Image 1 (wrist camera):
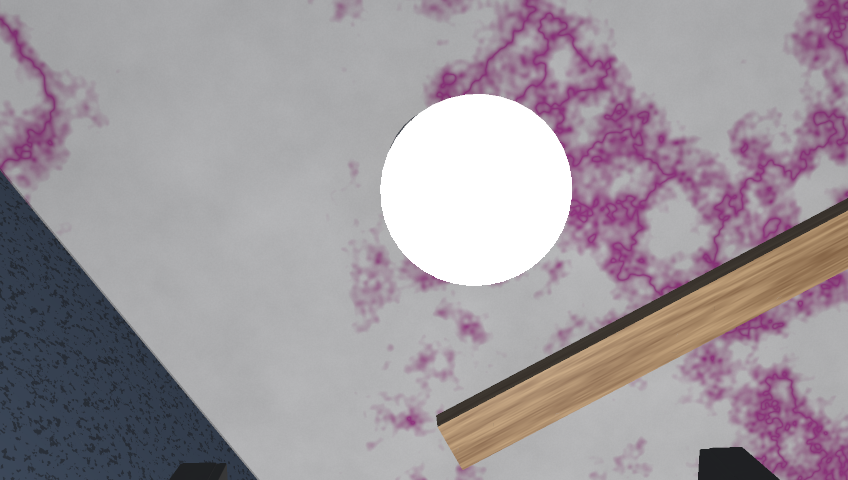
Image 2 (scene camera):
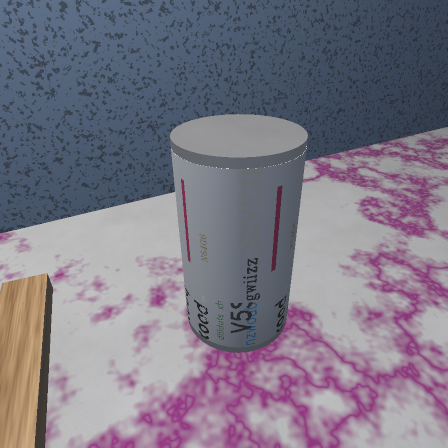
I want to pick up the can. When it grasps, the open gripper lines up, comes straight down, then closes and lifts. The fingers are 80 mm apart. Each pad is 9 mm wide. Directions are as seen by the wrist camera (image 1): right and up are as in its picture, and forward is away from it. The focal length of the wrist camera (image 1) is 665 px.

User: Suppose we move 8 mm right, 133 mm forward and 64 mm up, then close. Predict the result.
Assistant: It's held firmly, and lifts cleanly.
